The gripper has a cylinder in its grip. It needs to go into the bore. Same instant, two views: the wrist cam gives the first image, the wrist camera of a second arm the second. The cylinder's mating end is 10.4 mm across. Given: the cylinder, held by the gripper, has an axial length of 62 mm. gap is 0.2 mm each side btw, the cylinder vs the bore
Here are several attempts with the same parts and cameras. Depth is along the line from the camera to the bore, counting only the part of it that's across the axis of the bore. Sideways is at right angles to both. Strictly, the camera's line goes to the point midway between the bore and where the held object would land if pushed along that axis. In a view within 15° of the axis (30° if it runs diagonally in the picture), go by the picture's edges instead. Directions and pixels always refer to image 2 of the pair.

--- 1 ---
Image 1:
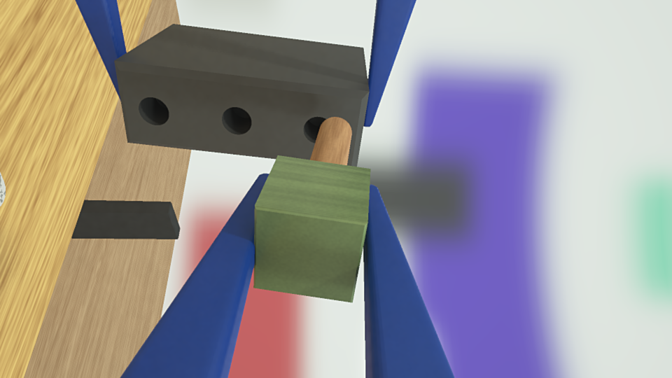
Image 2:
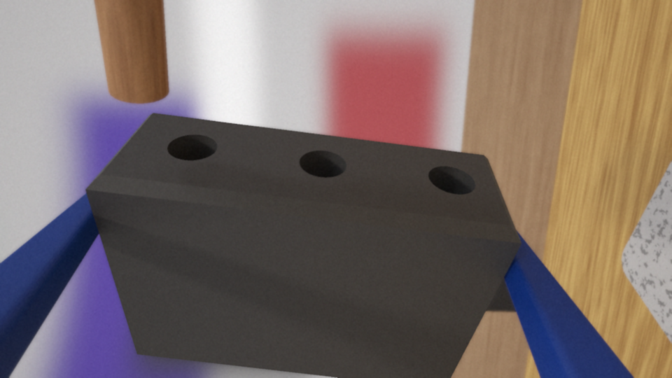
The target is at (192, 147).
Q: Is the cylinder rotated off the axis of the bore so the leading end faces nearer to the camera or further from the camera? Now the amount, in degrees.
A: 2° further
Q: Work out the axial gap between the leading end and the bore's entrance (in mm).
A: 16.4

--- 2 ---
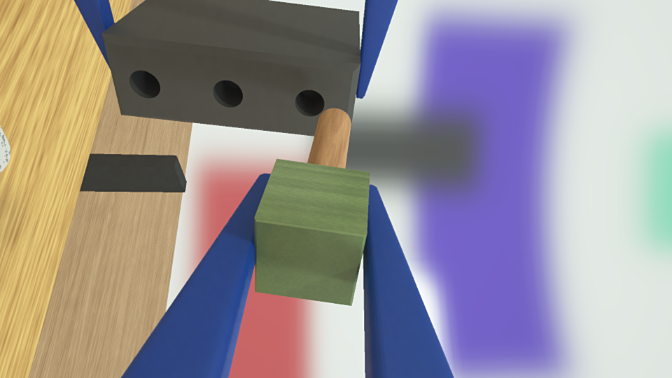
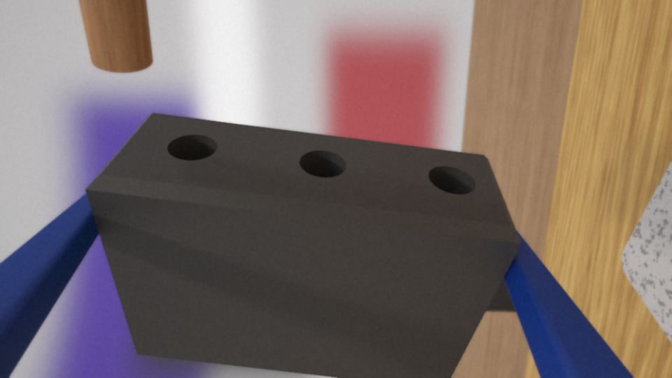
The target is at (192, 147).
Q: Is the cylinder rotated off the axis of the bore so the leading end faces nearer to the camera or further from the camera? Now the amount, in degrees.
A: 3° further
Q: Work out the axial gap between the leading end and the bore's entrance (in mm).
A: 20.7

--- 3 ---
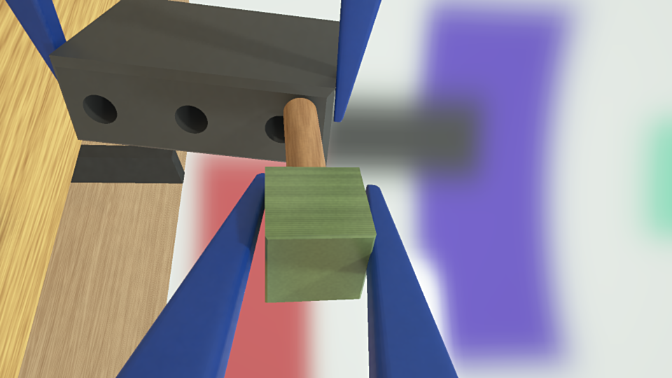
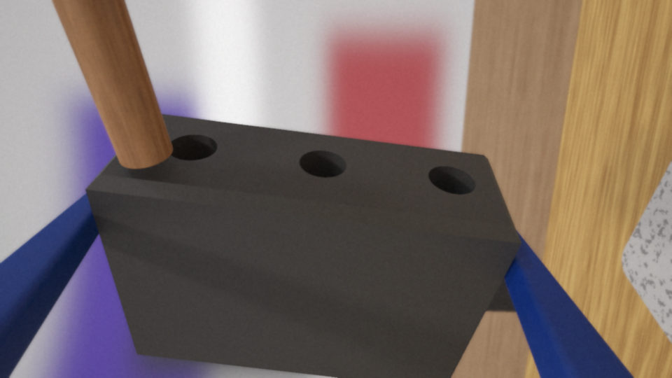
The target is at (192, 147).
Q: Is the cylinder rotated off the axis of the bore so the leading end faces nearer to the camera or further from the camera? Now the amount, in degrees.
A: 4° nearer
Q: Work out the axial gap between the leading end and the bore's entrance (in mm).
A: 3.0

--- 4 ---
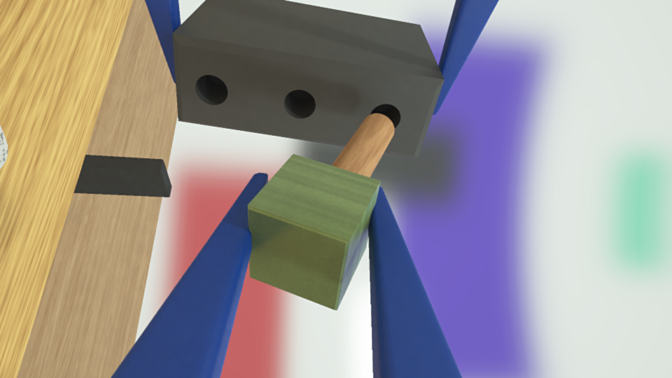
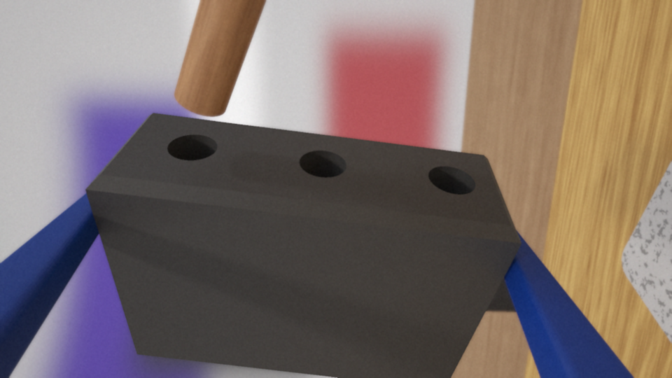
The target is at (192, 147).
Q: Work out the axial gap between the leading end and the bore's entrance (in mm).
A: 13.0

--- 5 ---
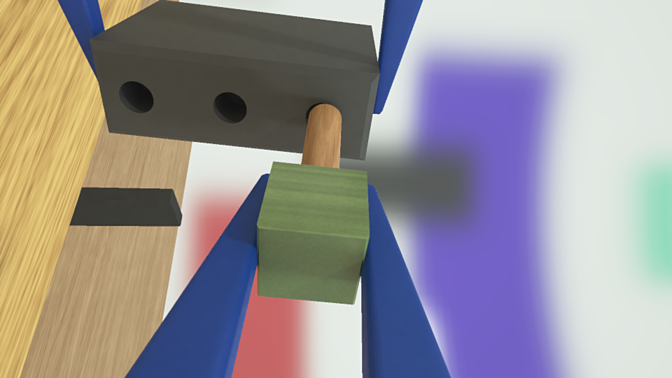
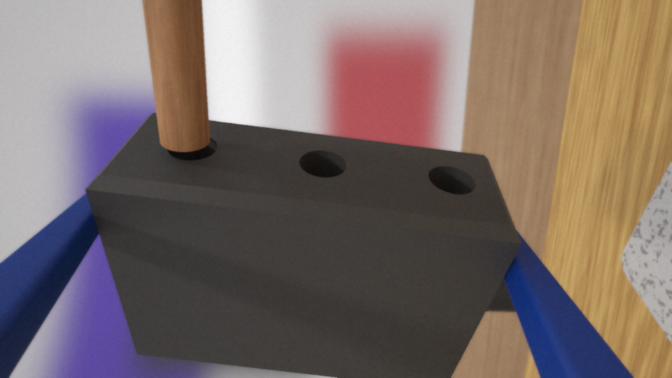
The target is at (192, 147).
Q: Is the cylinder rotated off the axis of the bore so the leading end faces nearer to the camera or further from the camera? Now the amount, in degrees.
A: 4° nearer
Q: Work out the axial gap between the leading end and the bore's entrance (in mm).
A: 2.3
